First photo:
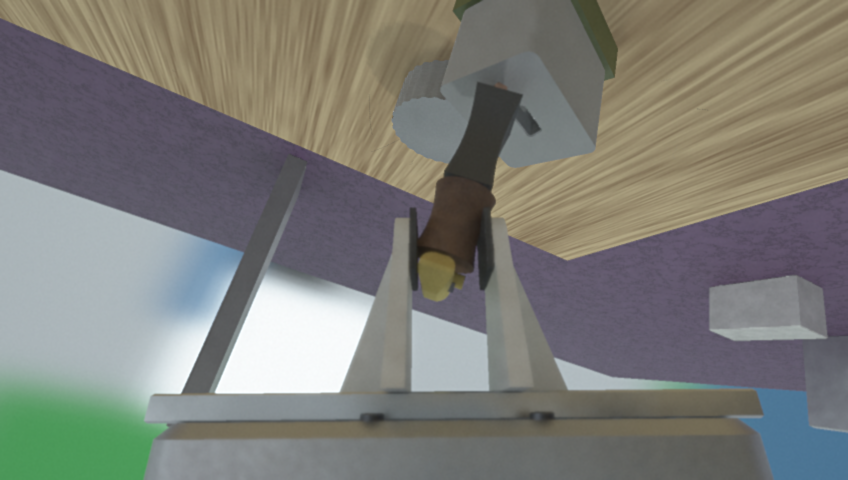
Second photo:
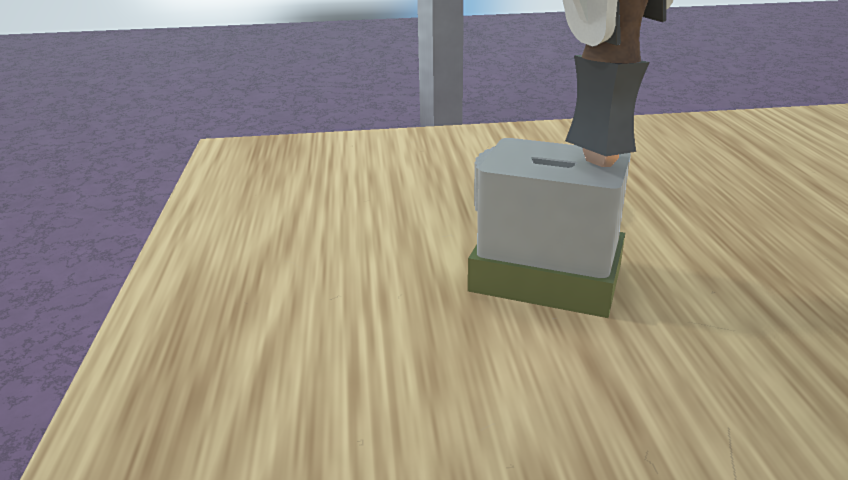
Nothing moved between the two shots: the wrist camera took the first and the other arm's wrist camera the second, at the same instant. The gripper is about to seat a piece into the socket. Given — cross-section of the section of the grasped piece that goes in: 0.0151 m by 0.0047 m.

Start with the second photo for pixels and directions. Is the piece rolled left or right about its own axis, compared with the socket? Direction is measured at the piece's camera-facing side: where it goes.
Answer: left

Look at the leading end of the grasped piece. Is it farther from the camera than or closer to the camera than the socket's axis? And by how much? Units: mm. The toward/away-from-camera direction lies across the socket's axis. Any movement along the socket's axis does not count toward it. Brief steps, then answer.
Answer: The second photo: tip at (597, 163), socket at (553, 162)
The first photo: tip at (500, 94), socket at (525, 120)
Let g be the gap along the axis, d the offset away from the second photo's camera, and s the offset to the right in the second photo
s ≈ 15.3 mm
In the second photo it looks 0.6 mm out along the axis: 0.92 g + 0.38 d - 0.01 s = 0.6
In the first photo it looks -9.2 mm across the axis (right is positive): -0.73 d - 0.68 s = -9.2
Solving: g = 1.5 mm, d = -1.6 mm
Answer: 1.6 mm closer

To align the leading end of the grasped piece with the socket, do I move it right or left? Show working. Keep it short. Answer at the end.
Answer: Tip at (597, 163), socket at (553, 162)
Gap along the axis ≈ 1.5 mm
Pushed straight in, it lands at (597, 167)
Its miss has a component of 44.2 px right
Scale that way ≈ 2.89 px/mm
Offset = 44.2 / 2.89 = 15.3 mm
Answer: left

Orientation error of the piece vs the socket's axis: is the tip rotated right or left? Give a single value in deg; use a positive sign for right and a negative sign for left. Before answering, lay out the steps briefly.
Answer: Tip at (597, 163)
30 mm back along its center line: (608, 76)
If it were straight, that would be at (607, 78)
The difference has a component of 1.3 px right
At about 3.13 px/mm, that's 1.3 / 3.13 = 0.4 mm
Its back end leans asin(0.4 / 30) = 1° that way, so its tip points left
Answer: -1

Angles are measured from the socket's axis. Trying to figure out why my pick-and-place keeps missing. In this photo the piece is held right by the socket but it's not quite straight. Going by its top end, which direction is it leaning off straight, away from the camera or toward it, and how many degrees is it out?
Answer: Away from the camera, 6°

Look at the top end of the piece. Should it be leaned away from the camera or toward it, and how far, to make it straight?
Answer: Toward the camera, 6 degrees
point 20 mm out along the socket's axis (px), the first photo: (515, 170)
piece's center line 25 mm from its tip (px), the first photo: (476, 162)
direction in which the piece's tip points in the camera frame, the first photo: [0.33, -0.90, 0.28]
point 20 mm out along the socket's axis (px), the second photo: (557, 108)
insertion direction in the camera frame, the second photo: [0.02, 0.87, 0.49]
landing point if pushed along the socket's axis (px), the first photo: (501, 90)
